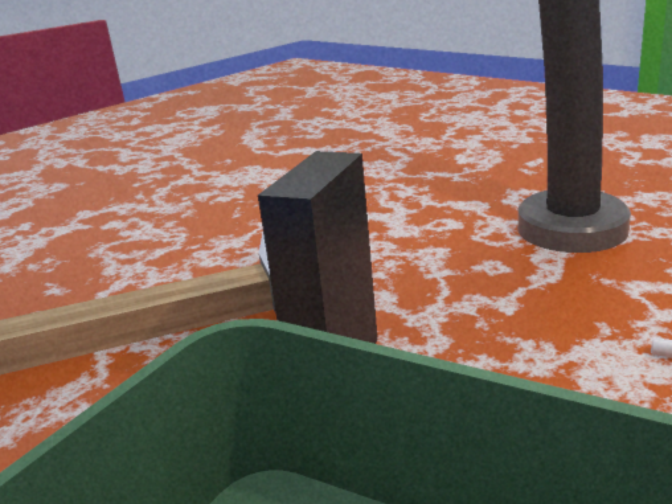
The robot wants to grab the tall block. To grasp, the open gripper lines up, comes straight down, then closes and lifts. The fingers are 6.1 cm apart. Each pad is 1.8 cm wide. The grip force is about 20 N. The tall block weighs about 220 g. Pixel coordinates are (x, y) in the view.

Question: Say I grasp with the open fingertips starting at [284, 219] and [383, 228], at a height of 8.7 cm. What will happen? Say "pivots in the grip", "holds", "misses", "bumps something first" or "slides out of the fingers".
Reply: holds
